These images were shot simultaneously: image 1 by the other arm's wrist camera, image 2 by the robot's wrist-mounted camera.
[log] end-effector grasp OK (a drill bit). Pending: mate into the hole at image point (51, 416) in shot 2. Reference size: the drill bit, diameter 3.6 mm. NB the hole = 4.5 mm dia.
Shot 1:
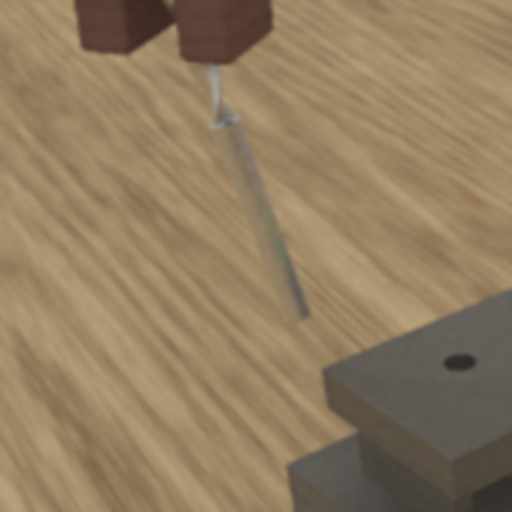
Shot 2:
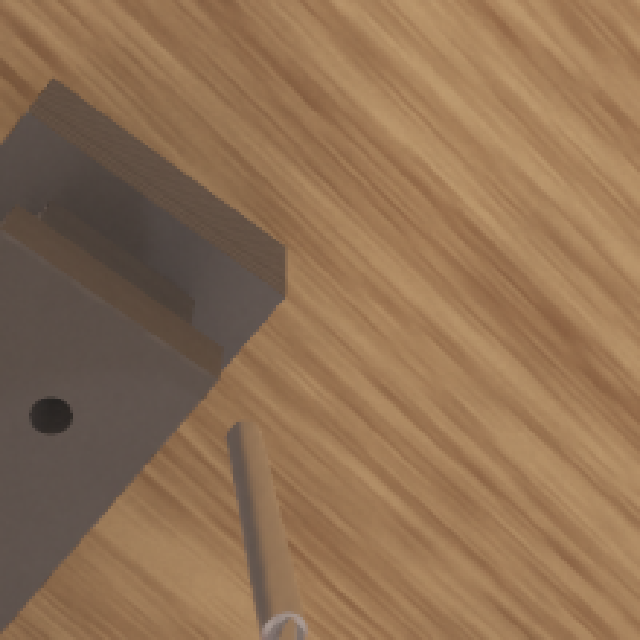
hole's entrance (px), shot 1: (460, 362)
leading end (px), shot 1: (299, 317)
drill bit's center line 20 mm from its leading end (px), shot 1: (247, 180)
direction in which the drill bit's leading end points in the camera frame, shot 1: [0.22, 0.73, 0.64]
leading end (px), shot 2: (243, 435)
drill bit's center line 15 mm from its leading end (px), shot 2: (262, 527)
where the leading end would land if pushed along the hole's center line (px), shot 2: (246, 398)
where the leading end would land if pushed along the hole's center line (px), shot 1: (305, 357)
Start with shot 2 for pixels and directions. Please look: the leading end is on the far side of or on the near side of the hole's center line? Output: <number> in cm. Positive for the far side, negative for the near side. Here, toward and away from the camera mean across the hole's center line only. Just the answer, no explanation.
-0.58
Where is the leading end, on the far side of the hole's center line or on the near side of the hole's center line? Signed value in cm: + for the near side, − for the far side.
0.58
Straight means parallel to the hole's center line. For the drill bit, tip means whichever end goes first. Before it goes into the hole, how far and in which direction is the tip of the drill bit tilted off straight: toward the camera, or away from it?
8.2° away from the camera
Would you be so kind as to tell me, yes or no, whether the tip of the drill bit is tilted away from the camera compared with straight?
Yes
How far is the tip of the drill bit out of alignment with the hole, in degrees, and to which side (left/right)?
7.2 degrees, left
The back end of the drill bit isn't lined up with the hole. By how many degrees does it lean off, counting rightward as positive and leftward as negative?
+7.2°
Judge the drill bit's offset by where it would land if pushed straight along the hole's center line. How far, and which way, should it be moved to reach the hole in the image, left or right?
19.9 mm left
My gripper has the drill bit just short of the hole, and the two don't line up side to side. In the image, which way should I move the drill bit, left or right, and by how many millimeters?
Left, 19.9 mm
